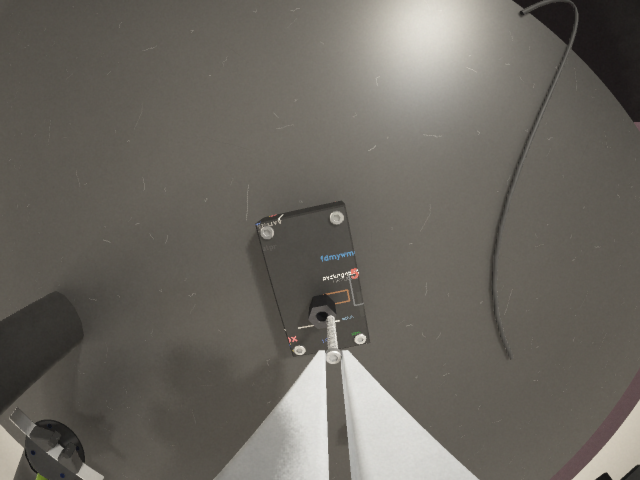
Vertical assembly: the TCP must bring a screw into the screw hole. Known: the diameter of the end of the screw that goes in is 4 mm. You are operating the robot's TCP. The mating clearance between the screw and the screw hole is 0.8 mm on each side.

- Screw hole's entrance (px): (322, 317)
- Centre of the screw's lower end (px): (330, 318)
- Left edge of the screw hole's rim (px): (316, 317)
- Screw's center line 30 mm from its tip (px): (333, 356)
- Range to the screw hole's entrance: 13.9 cm
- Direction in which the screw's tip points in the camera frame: [0.00, -0.21, 0.98]
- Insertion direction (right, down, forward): [0.00, -0.21, 0.98]
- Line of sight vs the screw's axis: 29°
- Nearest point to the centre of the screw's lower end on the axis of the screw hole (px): (322, 323)
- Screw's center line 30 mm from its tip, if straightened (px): (333, 356)
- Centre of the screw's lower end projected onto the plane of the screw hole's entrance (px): (330, 313)

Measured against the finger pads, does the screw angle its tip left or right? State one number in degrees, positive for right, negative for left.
0

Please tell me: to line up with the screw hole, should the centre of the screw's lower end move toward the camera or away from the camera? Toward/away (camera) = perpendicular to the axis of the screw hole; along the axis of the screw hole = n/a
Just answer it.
Away
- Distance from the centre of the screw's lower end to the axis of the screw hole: 4.5 mm
